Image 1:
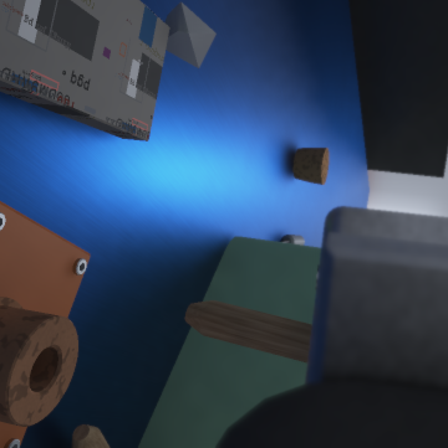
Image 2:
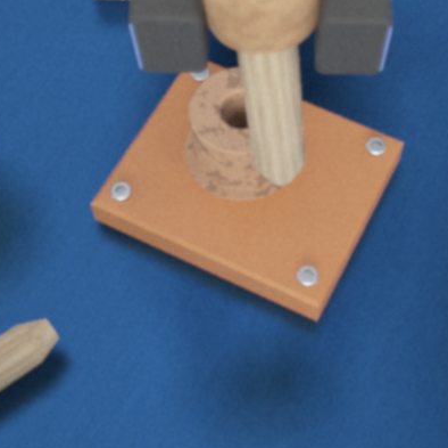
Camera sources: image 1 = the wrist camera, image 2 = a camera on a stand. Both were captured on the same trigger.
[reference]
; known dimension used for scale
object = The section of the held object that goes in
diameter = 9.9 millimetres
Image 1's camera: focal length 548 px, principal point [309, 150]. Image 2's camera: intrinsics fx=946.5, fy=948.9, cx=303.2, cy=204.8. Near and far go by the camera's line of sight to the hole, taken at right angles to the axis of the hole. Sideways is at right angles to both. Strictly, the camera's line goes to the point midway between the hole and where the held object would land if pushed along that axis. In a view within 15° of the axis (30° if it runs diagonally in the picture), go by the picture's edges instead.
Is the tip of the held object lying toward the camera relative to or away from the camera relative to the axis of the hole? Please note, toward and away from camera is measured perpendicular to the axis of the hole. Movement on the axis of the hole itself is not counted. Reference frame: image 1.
Away
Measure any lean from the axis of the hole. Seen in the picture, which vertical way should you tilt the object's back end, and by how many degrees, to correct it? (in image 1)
Up, 3.9°
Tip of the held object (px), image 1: [189, 312]
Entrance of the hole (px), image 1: [46, 369]
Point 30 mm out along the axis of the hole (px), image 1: [161, 394]
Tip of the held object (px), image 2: [281, 173]
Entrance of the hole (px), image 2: [241, 108]
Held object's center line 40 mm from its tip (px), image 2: [267, 45]
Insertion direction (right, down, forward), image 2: [-0.04, 0.49, 0.87]
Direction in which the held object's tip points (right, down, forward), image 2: [0.04, 0.49, 0.87]
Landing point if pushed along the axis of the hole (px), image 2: [279, 225]
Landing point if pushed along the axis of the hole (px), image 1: [121, 300]
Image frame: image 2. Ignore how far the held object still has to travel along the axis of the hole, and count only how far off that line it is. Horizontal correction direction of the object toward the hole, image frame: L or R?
L
